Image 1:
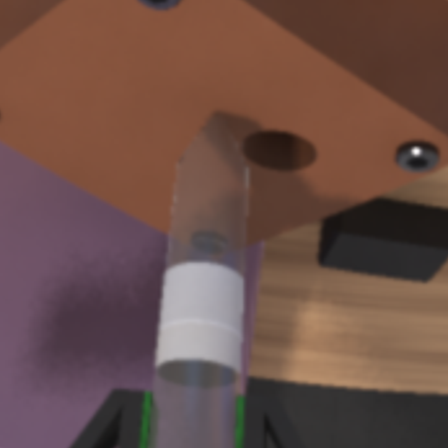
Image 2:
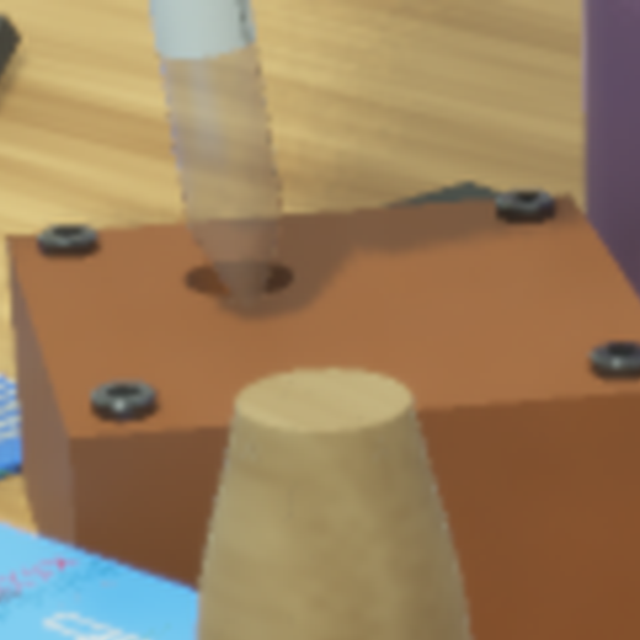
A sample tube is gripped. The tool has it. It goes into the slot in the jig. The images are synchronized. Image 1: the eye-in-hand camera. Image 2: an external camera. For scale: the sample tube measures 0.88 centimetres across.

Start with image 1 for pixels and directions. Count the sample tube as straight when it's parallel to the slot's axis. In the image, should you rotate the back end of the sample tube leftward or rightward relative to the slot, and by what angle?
Leftward, 6°
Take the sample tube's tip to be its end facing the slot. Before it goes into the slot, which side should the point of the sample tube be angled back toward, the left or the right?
It should be angled back toward the right.
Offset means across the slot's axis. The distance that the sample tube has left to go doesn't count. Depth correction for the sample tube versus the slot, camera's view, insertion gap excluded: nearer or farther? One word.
farther
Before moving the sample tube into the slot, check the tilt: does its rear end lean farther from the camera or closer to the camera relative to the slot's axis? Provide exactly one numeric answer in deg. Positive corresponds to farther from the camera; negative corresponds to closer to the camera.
-4
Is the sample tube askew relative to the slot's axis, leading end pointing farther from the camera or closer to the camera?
Farther
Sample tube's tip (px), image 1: (216, 120)
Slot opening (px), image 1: (278, 151)
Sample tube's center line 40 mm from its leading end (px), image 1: (195, 407)
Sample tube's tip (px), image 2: (249, 304)
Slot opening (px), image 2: (239, 278)
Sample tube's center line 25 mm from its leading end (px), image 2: (204, 31)
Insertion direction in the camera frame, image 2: [0.01, 0.85, 0.52]
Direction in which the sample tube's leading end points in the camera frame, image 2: [0.13, 0.86, 0.50]
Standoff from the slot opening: 1.4 mm
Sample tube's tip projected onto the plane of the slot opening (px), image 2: (249, 319)
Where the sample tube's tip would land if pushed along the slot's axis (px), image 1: (218, 112)
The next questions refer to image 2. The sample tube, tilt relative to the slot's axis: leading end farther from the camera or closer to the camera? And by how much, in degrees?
Closer, 1°
